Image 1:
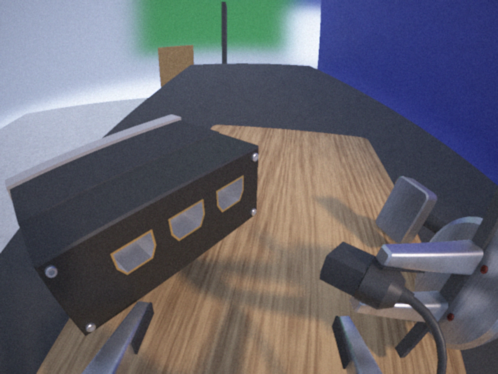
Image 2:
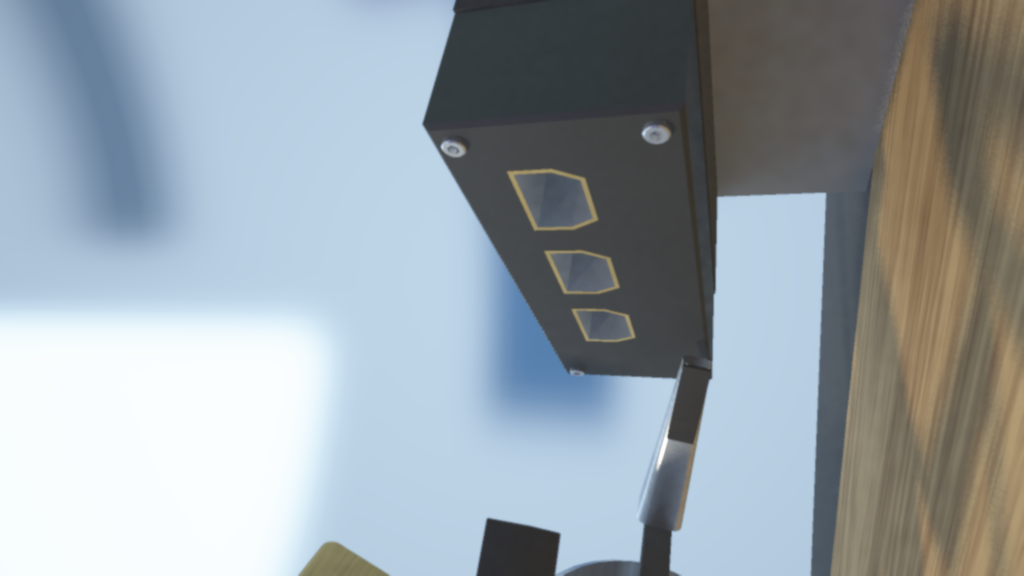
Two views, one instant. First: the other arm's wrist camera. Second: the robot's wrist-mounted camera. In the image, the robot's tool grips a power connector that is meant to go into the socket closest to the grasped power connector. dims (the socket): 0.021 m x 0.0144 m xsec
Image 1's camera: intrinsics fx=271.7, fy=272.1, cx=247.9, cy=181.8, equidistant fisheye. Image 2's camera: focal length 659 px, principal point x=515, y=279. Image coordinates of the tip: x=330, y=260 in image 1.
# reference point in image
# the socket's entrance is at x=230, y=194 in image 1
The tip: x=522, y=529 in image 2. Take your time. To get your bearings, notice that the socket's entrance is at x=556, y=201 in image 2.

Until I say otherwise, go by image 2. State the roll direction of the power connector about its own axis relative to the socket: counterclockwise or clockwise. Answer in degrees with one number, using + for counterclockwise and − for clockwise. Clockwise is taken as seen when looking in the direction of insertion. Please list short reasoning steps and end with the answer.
Across its tip, its midline runs from x=487, y=523 to x=558, y=536
Matched to the socket, that would run from x=489, y=524 to x=557, y=534
So it's rolled about 18° clockwise
Answer: -18

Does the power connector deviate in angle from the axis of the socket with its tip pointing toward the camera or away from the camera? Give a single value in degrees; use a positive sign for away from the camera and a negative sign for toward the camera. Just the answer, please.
-2

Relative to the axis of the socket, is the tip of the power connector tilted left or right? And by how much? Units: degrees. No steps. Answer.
Right, 1°

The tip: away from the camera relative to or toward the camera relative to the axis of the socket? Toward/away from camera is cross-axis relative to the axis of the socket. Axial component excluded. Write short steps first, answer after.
Image 2: tip at x=522, y=529, socket at x=556, y=201
Image 1: tip at x=330, y=260, socket at x=230, y=194
Let g be the gap along the axis, d the offset away from image 2's camera, and s the offset to the right in image 2
s ≈ 3.5 mm
In image 2 it looks 63.2 mm out along the axis: 0.82 g + 0.57 d - 0.01 s = 63.2
In image 1 it looks 52.7 mm out along the axis: 0.82 g - 0.52 d + 0.24 s = 52.7
Solving: g = 69.9 mm, d = 10.4 mm
Answer: Away
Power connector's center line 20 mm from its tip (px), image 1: x=369, y=279
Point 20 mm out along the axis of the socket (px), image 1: x=257, y=207
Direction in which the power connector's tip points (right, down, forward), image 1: [-0.76, -0.33, 0.57]
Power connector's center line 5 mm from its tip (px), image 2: x=518, y=557
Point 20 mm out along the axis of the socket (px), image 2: x=543, y=277
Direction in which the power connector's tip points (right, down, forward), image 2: [0.17, -0.89, 0.43]
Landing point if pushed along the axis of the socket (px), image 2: x=567, y=228
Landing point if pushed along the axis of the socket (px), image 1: x=217, y=203

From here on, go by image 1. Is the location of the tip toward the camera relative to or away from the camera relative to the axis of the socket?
Toward
